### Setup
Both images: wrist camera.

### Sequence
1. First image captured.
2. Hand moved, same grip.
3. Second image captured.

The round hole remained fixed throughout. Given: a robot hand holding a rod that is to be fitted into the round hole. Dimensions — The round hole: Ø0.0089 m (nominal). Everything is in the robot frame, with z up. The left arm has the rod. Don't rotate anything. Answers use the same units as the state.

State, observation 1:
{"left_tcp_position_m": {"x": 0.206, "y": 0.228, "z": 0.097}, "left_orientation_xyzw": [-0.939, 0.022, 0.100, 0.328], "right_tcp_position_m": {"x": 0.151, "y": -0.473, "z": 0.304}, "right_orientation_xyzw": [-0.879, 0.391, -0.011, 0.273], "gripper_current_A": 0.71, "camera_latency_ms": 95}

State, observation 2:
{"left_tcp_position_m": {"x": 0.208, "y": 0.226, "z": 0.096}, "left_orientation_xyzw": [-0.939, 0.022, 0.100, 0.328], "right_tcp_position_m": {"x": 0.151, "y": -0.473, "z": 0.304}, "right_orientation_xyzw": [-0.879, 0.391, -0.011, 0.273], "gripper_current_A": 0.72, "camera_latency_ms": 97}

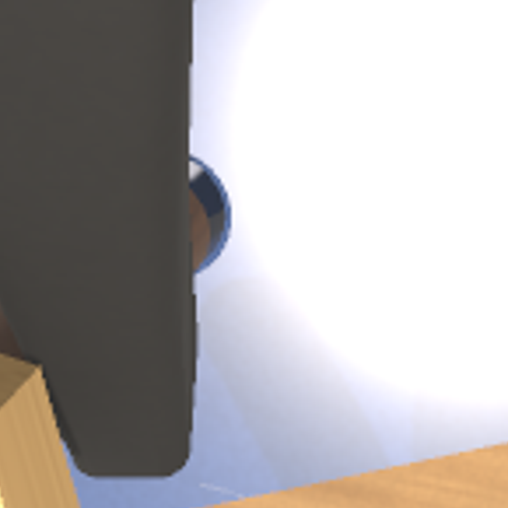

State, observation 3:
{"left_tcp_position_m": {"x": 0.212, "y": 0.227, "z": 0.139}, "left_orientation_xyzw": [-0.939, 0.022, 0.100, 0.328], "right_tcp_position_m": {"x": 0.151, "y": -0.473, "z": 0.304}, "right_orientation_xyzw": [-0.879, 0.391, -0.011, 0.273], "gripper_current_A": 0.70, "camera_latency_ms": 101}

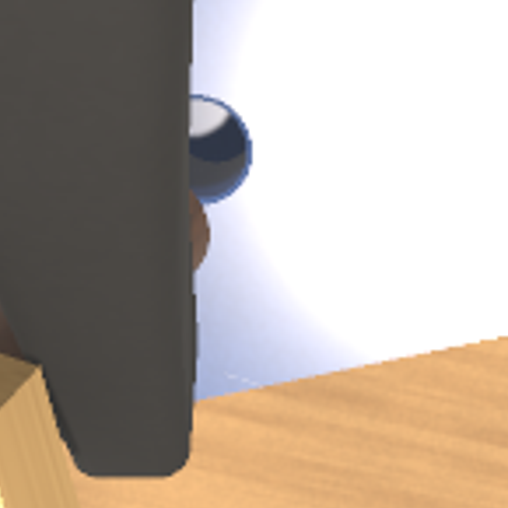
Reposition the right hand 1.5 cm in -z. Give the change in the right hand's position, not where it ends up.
{"x": 0.000, "y": 0.000, "z": -0.015}

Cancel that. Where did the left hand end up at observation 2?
{"x": 0.208, "y": 0.226, "z": 0.096}

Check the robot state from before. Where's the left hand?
{"x": 0.212, "y": 0.227, "z": 0.139}
